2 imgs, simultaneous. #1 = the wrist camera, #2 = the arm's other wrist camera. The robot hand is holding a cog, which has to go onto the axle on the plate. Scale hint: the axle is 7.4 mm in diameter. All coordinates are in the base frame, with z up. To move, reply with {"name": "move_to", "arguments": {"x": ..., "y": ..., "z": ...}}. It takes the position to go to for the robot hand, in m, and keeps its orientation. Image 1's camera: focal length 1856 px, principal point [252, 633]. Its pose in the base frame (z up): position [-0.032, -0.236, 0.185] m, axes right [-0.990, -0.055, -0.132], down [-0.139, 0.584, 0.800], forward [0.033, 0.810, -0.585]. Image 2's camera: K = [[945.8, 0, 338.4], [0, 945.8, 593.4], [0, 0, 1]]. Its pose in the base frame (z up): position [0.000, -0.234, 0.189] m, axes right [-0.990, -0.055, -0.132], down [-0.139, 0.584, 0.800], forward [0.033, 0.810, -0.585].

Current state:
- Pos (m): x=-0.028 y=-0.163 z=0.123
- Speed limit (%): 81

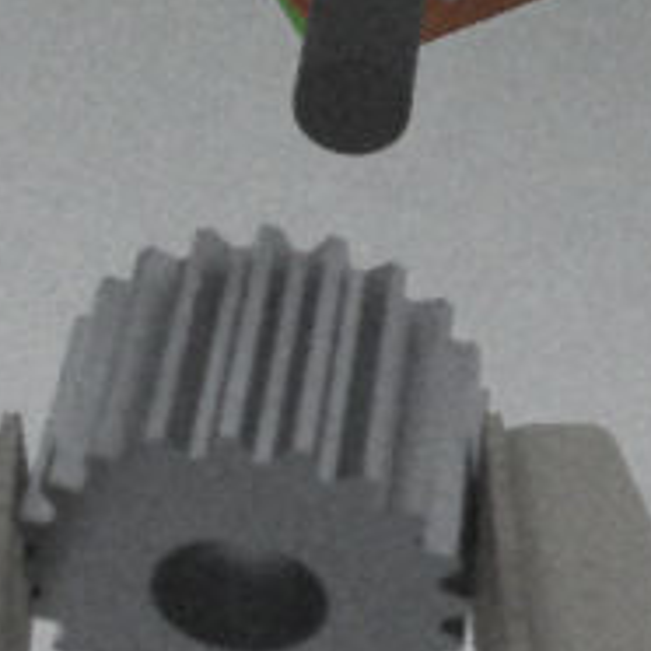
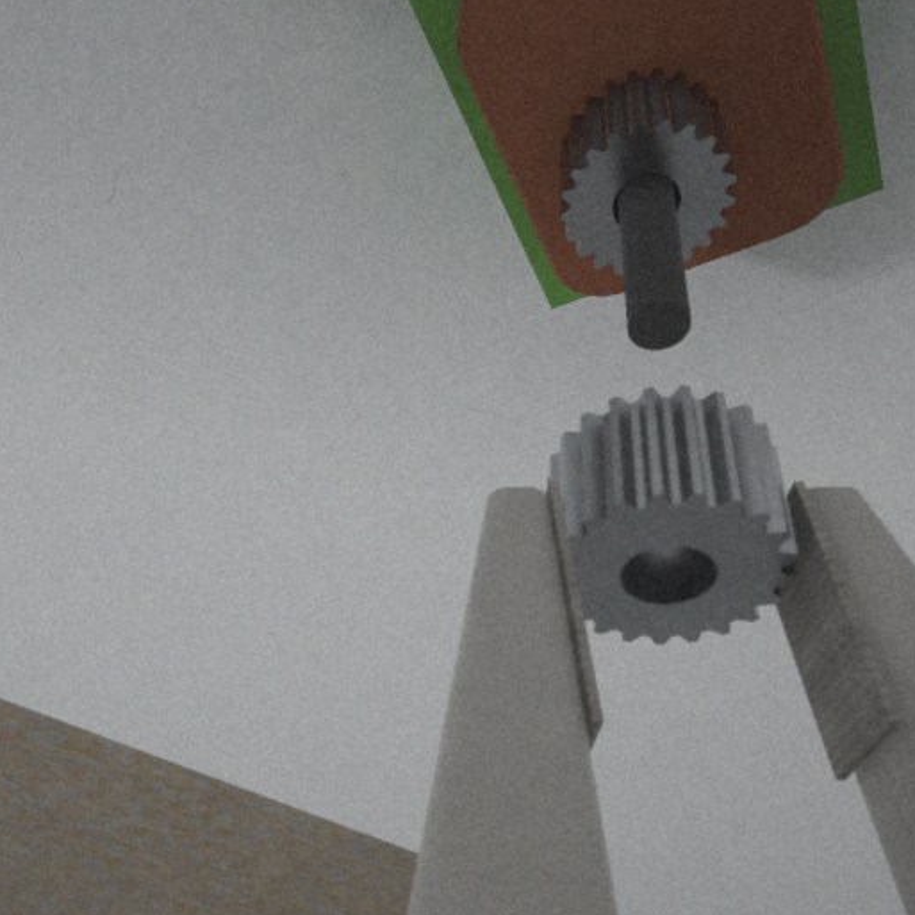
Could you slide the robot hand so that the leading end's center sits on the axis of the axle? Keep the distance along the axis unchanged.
{"name": "move_to", "arguments": {"x": -0.030, "y": -0.163, "z": 0.123}}
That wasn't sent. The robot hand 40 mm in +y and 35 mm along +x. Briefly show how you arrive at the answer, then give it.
Now at x=-0.028 y=-0.163 z=0.123
Move by x=0.035 y=0.040 z=0.000
x: -0.028 + 0.035 = 0.007
y: -0.163 + 0.040 = -0.123
z: 0.123 + 0.000 = 0.123
Final answer: {"name": "move_to", "arguments": {"x": 0.007, "y": -0.123, "z": 0.123}}
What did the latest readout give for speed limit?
81%
